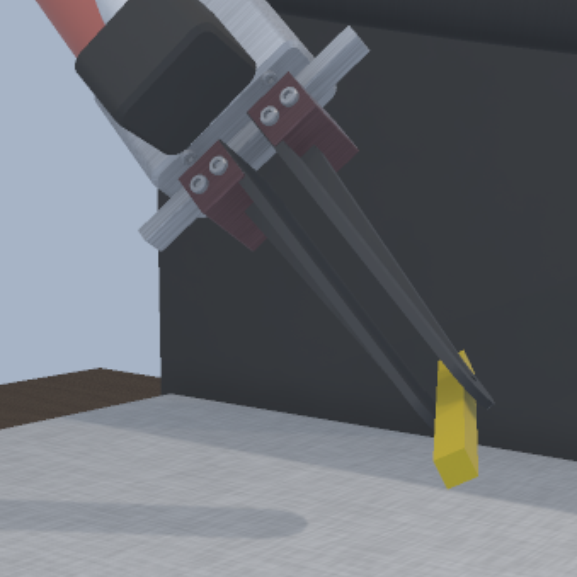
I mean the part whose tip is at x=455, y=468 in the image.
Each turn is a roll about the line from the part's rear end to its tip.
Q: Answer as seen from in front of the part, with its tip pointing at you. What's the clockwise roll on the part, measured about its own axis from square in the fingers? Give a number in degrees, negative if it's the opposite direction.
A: +17
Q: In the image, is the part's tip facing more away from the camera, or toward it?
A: Toward
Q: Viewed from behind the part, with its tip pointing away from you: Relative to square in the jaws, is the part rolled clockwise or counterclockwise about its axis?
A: Counterclockwise
